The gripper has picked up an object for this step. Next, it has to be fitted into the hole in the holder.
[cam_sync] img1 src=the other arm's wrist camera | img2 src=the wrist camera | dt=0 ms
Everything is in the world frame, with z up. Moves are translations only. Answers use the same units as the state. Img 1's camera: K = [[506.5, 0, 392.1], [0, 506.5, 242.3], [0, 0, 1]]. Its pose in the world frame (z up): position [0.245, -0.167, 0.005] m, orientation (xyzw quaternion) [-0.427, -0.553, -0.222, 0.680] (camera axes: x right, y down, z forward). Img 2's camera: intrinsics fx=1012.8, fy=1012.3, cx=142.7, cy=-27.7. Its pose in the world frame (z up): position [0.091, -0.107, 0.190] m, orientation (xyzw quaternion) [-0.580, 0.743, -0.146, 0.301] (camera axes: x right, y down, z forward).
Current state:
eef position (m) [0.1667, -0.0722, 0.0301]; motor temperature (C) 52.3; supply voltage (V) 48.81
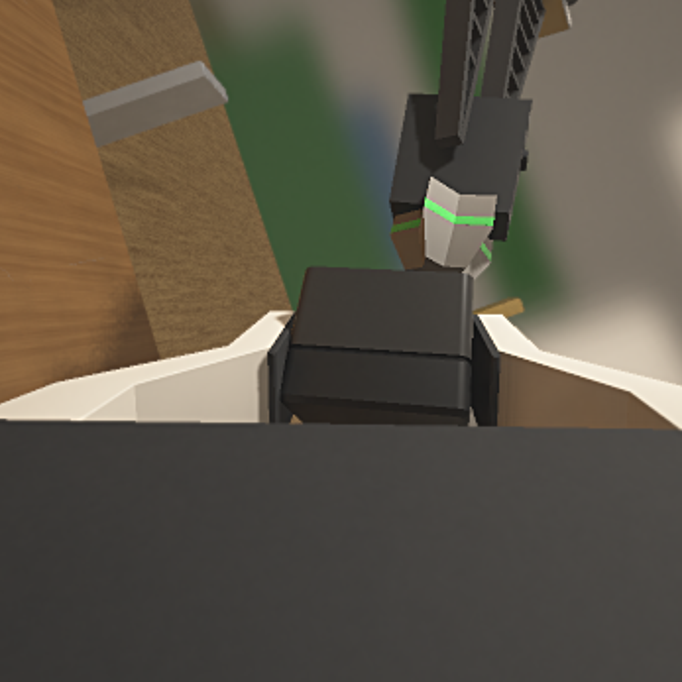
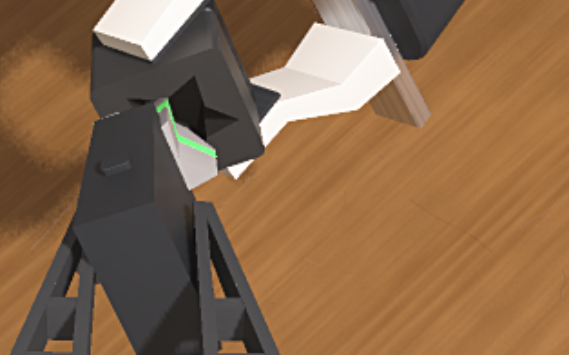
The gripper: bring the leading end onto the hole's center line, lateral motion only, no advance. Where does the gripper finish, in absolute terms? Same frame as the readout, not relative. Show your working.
Now at [0.1667, -0.0722, 0.0301]
Move by [-0.0031, -0.0042, -0.0073]
x: 0.1667 - 0.0031 = 0.1636
y: -0.0722 - 0.0042 = -0.0764
z: 0.0301 - 0.0073 = 0.0228
Answer: [0.1636, -0.0764, 0.0228]
